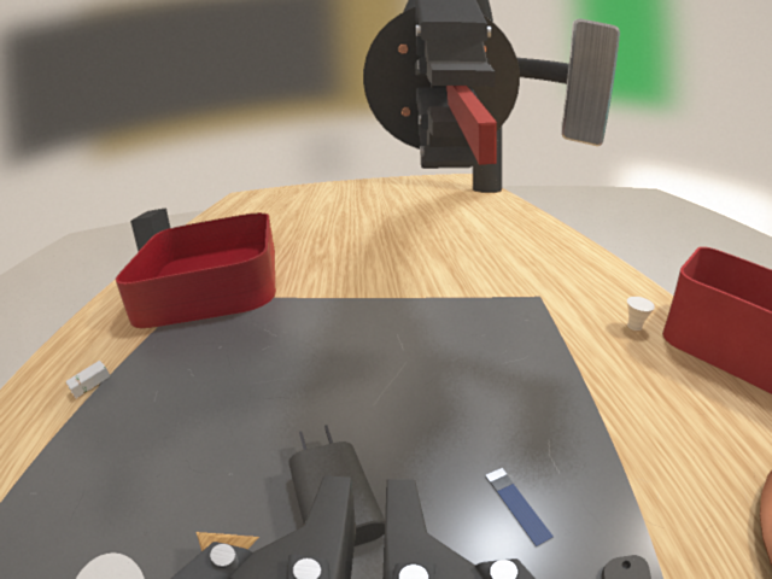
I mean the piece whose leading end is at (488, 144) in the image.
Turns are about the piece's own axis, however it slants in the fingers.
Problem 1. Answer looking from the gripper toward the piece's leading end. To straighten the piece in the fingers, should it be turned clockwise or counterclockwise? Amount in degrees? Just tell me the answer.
counterclockwise, 4 degrees
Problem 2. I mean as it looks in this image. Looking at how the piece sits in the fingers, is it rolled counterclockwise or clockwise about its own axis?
counterclockwise
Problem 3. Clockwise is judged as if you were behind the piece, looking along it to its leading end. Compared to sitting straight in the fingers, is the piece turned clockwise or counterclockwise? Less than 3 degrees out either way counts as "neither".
clockwise
